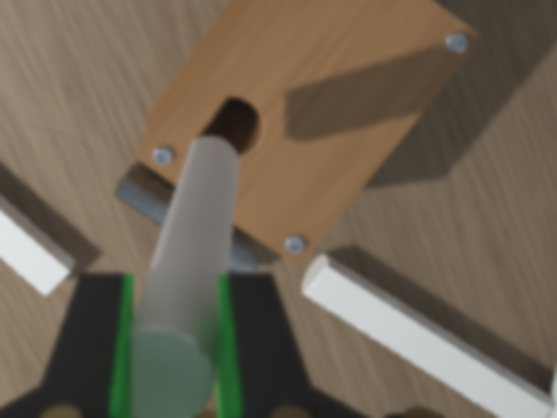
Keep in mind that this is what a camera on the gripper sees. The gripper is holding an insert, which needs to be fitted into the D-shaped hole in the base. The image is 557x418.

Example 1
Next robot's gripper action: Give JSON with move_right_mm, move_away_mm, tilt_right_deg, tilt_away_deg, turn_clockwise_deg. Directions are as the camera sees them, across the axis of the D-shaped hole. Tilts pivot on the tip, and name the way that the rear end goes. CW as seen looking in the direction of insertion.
{"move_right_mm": 5.9, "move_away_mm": -2.6, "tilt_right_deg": 3, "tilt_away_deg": 2, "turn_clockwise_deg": 34}

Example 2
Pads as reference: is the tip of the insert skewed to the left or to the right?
right

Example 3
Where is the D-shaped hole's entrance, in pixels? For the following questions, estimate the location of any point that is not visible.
[231, 127]

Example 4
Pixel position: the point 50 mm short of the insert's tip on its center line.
[191, 242]

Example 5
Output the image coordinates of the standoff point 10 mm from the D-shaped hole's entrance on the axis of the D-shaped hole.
[231, 139]

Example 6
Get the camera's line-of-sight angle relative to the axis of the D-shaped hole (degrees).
18°

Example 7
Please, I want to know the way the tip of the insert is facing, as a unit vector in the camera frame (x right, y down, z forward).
[0.11, -0.18, 0.98]

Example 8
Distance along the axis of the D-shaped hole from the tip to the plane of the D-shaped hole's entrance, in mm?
23.9 mm

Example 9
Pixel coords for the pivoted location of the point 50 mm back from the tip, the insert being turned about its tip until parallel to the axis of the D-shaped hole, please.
[205, 252]

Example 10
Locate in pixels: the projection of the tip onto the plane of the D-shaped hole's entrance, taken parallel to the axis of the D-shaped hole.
[210, 136]

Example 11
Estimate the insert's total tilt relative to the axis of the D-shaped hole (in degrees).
4°
